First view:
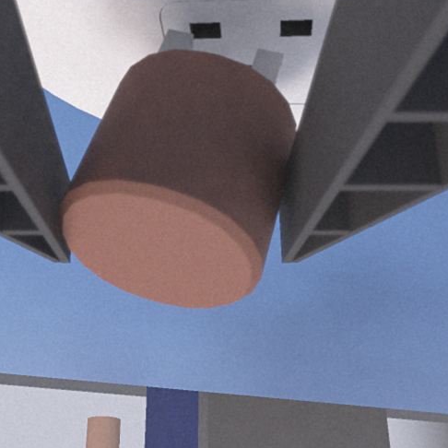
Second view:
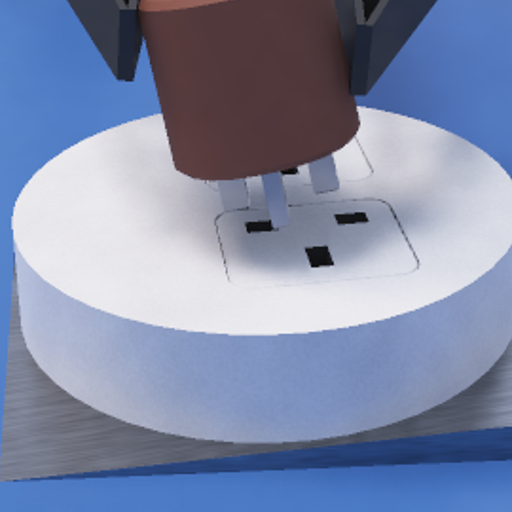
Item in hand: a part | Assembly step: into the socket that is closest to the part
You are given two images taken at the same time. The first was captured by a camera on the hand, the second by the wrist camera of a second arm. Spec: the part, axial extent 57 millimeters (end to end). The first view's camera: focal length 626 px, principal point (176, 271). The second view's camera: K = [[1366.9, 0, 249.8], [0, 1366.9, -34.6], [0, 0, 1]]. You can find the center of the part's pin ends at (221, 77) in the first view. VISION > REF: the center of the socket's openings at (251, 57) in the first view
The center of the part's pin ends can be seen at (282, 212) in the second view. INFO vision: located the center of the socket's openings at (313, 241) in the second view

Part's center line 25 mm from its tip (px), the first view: (195, 148)
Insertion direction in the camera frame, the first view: [0.10, -0.92, 0.39]
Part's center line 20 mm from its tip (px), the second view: (263, 130)
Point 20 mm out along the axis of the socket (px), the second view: (312, 163)
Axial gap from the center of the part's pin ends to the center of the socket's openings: 7.6 mm
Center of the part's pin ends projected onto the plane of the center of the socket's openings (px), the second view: (282, 241)
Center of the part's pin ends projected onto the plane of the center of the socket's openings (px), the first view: (223, 54)
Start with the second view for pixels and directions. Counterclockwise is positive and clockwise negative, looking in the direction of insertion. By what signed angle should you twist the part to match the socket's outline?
+8.0°
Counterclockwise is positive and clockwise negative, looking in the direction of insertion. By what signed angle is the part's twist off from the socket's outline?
-8.0°
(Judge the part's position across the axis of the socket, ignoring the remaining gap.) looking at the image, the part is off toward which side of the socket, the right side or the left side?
the left side
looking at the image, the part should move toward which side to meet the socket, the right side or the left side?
the right side
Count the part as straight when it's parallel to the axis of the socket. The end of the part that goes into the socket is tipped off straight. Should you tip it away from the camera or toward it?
away
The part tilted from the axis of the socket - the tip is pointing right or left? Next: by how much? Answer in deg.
Right, 10.9°
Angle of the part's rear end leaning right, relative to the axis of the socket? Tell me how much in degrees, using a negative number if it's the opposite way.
-10.9
